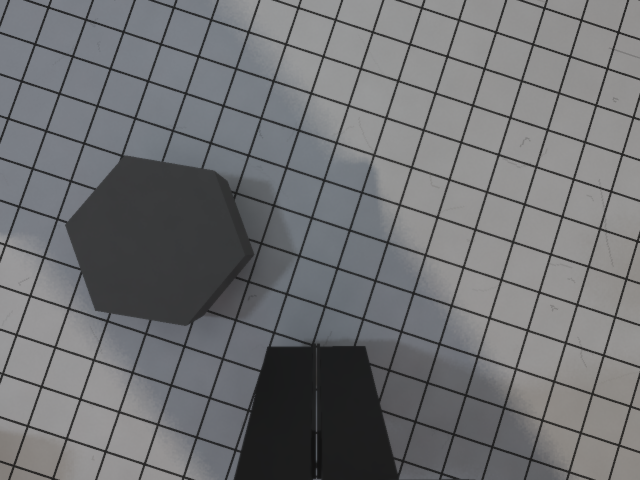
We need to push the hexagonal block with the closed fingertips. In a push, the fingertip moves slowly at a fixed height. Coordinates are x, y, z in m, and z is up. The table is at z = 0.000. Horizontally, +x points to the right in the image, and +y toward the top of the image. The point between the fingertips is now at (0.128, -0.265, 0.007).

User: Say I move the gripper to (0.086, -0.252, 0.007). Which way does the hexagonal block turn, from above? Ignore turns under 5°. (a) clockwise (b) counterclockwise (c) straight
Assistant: a

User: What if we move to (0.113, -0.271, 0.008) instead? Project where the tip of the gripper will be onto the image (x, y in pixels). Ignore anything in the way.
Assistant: (266, 381)

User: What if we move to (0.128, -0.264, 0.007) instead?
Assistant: (316, 356)
